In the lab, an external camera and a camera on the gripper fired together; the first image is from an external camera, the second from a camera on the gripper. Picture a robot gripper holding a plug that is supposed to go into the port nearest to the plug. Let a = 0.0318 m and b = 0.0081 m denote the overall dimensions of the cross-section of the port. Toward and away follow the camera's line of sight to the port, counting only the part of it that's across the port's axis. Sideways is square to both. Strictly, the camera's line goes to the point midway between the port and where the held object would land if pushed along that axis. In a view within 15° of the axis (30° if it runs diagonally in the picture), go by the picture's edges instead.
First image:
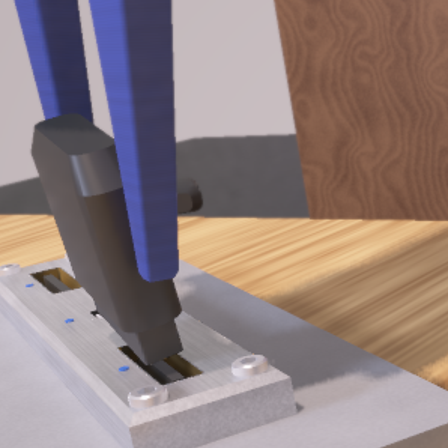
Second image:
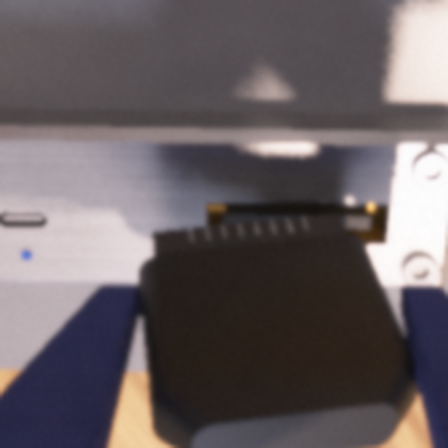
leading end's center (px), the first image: (138, 329)
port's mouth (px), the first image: (158, 360)
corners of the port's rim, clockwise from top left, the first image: (117, 348), (155, 337), (204, 373), (162, 385)
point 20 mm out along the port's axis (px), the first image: (137, 264)
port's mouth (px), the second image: (297, 224)
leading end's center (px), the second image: (246, 240)
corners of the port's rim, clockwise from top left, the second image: (204, 201), (391, 204), (387, 245), (205, 243)
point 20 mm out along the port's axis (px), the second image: (300, 288)
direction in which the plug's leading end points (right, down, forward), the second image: [-0.17, -0.60, 0.78]
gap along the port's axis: 4.7 mm
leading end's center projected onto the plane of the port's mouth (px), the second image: (247, 226)
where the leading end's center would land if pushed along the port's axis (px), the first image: (143, 351)
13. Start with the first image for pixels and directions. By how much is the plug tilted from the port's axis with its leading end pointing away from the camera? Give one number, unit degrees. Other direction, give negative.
+11.6
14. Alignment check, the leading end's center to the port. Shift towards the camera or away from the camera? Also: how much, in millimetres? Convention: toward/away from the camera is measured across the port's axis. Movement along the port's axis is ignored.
towards, 8.3 mm
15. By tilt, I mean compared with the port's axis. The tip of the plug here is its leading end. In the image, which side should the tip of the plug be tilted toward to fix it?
Left
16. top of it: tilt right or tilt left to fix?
right
